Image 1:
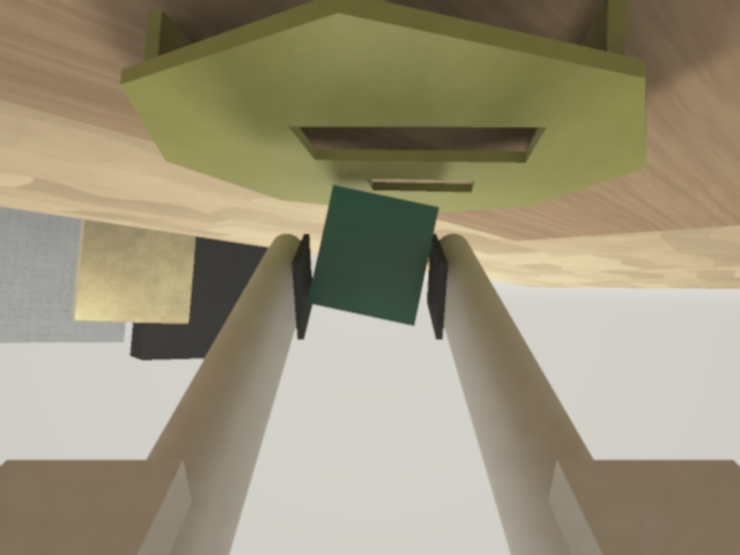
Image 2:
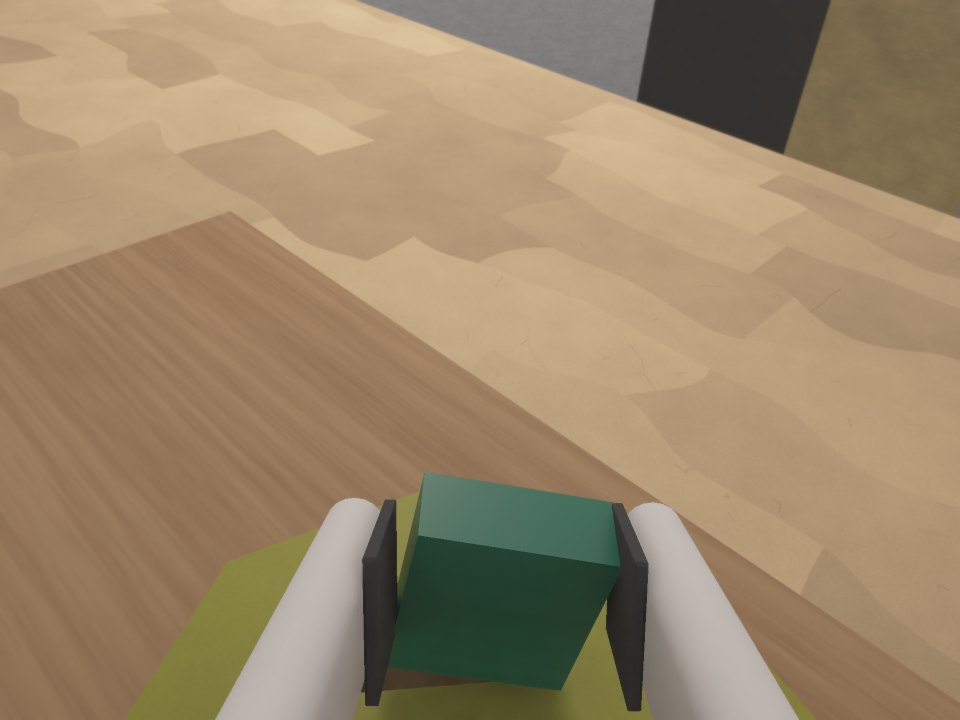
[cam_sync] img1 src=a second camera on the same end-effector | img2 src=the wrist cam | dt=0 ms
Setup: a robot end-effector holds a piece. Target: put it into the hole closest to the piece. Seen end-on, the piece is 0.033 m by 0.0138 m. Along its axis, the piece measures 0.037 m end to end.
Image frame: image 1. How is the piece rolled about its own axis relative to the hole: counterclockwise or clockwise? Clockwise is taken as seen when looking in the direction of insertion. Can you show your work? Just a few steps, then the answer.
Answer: Across its leading end, its midline runs from [334, 189] to [436, 211]
Matched to the hole, that would run from [335, 191] to [436, 209]
So it's rolled about 8° clockwise
Answer: clockwise
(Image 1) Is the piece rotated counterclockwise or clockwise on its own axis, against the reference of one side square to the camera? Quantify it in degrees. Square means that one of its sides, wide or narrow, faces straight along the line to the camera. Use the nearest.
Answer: 1° counterclockwise
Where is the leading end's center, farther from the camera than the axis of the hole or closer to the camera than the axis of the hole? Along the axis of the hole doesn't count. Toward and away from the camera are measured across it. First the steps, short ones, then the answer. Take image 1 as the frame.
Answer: Image 1: leading end at [385, 200], hole at [420, 185]
Image 2: leading end at [474, 645], hole at [417, 654]
Let g be the gap along the axis, d the offset away from image 1's camera, and s the offset to the right in image 1
s ≈ -10.8 mm
In image 1 it looks 4.9 mm out along the axis: 0.97 g + 0.26 d + 0.01 s = 4.9
In image 2 it looks 1.4 mm out along the axis: 0.53 g + 0.85 d + 0.01 s = 1.4
Solving: g = 5.6 mm, d = -1.7 mm
Answer: closer
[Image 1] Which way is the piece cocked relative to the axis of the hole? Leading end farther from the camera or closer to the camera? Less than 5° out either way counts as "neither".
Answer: neither
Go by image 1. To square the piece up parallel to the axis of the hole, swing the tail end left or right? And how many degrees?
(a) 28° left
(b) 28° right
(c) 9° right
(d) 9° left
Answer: c
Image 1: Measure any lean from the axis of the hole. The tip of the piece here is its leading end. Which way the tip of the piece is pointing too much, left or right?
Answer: It points too much to the right.
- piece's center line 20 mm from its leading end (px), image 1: [372, 261]
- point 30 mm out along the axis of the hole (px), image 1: [415, 279]
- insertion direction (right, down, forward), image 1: [0.06, -1.00, 0.07]
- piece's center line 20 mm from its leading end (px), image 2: [498, 581]
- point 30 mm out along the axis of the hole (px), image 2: [419, 556]
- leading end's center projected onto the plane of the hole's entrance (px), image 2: [473, 662]
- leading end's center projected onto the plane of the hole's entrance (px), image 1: [386, 183]
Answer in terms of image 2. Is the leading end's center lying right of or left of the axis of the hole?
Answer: right
